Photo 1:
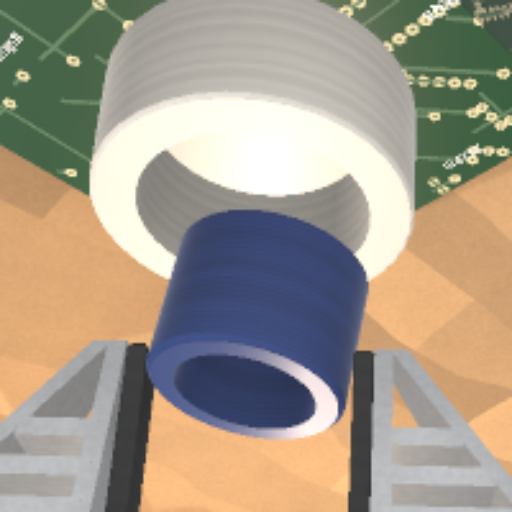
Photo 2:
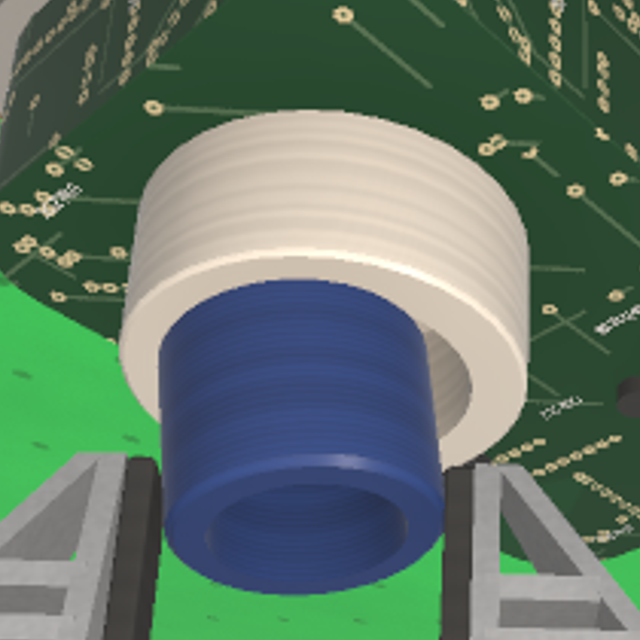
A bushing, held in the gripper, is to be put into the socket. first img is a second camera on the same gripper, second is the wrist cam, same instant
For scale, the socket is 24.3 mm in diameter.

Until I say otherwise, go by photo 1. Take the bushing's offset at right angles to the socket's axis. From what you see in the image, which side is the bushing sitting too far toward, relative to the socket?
The right
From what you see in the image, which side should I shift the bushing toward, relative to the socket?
The left
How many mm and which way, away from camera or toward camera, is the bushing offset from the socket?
6.3 mm away from the camera.
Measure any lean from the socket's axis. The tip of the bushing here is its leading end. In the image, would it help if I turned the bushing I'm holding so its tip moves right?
No
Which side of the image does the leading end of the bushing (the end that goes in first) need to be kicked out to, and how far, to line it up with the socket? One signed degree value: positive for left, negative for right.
8°
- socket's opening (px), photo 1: (254, 215)
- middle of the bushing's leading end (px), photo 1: (274, 273)
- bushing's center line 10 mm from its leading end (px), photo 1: (255, 350)
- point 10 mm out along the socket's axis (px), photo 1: (247, 295)
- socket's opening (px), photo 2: (325, 385)
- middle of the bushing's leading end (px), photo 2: (294, 364)
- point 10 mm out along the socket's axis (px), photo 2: (317, 490)
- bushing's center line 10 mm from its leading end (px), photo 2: (303, 474)
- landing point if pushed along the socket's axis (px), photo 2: (296, 336)
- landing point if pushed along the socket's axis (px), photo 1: (275, 253)
